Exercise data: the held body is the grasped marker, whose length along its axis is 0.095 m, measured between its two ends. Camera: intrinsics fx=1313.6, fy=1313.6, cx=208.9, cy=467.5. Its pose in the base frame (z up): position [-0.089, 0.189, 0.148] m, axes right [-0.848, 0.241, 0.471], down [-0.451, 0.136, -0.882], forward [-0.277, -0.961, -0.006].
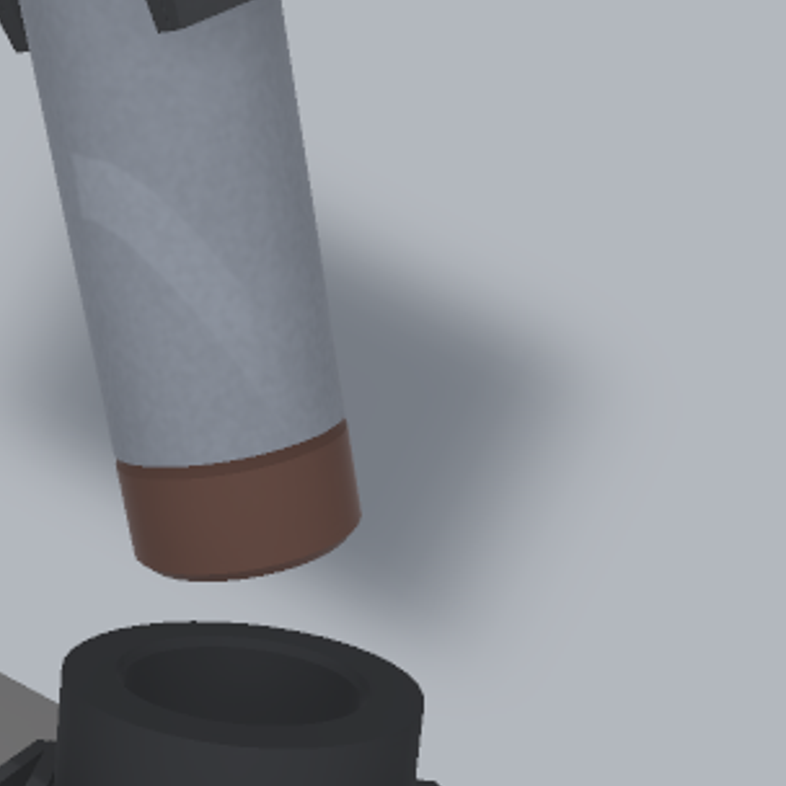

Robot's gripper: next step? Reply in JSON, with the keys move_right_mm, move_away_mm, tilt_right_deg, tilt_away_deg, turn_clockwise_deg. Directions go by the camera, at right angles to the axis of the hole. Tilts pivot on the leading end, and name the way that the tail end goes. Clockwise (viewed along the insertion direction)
{"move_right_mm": 0.5, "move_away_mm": 2.3, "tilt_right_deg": 15, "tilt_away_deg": 6, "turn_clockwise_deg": 0}
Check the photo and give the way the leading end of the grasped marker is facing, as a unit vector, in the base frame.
[-0.65, -0.08, -0.75]
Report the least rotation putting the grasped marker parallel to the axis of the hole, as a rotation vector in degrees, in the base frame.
[2, -16, 0]
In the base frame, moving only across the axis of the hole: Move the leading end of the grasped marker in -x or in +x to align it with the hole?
-x
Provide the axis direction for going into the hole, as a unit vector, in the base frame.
[-0.42, -0.06, -0.91]
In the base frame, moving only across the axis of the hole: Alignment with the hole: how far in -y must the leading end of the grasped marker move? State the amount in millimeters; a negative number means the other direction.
+2.1
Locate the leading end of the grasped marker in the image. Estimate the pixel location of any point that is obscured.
[249, 541]
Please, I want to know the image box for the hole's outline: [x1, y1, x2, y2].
[124, 638, 361, 721]
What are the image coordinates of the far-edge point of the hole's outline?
[246, 640]
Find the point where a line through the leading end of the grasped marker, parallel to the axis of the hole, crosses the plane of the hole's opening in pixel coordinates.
[235, 685]
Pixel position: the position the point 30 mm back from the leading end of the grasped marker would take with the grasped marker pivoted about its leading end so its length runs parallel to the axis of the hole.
[284, 163]
